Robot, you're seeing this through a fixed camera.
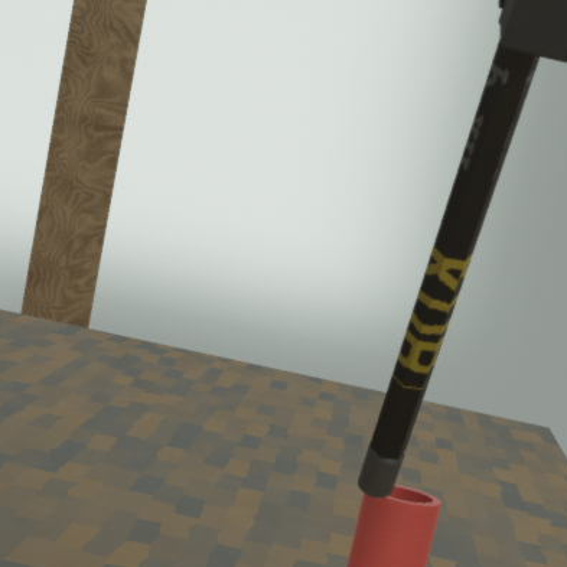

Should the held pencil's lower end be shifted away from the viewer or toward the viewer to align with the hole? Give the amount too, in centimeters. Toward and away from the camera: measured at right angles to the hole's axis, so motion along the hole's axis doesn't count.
1.4 cm away
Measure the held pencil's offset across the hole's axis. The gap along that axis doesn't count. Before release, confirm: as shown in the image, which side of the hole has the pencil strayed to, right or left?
Left
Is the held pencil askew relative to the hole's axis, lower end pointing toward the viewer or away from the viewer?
Away
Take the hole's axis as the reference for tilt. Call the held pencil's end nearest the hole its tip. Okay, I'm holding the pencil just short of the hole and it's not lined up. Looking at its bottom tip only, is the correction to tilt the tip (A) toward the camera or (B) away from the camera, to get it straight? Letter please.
A
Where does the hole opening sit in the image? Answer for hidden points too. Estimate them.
[403, 494]
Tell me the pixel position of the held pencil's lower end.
[374, 488]
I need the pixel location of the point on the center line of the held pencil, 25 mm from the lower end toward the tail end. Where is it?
[399, 413]
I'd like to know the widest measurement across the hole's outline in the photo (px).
61
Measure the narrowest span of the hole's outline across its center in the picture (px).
12
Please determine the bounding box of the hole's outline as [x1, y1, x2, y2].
[373, 485, 432, 503]
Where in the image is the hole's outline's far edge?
[404, 488]
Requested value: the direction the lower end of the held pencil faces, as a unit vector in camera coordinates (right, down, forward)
[-0.18, 0.70, 0.69]
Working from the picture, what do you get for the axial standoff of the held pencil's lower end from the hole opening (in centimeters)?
0.3
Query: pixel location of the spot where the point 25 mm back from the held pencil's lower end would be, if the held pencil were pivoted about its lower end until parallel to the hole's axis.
[396, 391]
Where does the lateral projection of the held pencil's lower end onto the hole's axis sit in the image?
[405, 483]
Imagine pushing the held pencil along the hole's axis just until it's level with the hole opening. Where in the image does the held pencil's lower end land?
[371, 498]
